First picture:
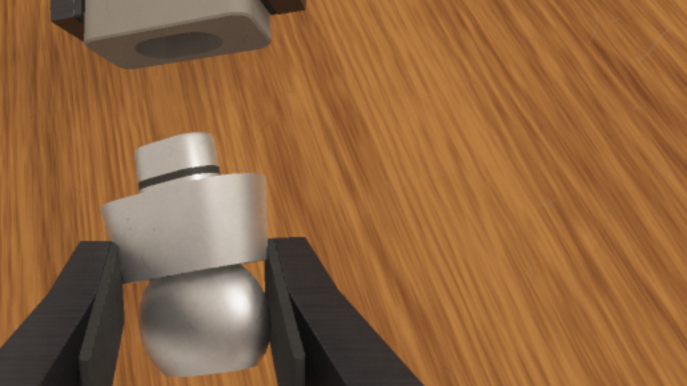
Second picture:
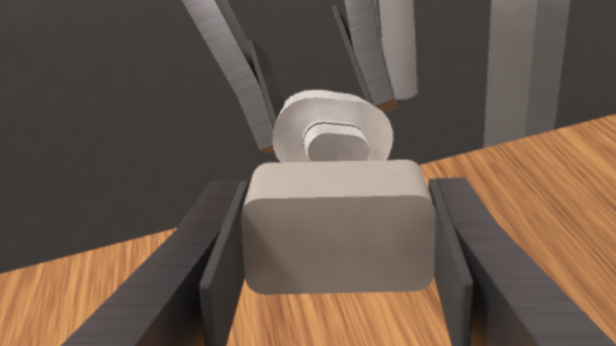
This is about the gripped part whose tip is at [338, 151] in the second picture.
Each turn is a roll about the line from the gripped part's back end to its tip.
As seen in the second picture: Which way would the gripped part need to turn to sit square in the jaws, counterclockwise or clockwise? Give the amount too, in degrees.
30.3 degrees counterclockwise
